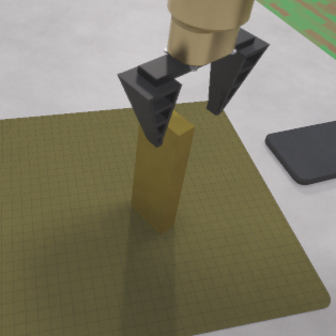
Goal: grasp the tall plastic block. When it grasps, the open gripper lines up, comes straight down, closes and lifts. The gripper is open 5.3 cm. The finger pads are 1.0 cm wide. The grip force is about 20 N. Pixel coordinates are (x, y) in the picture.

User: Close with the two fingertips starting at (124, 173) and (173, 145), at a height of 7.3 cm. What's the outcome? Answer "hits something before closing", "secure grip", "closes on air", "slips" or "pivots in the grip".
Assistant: secure grip
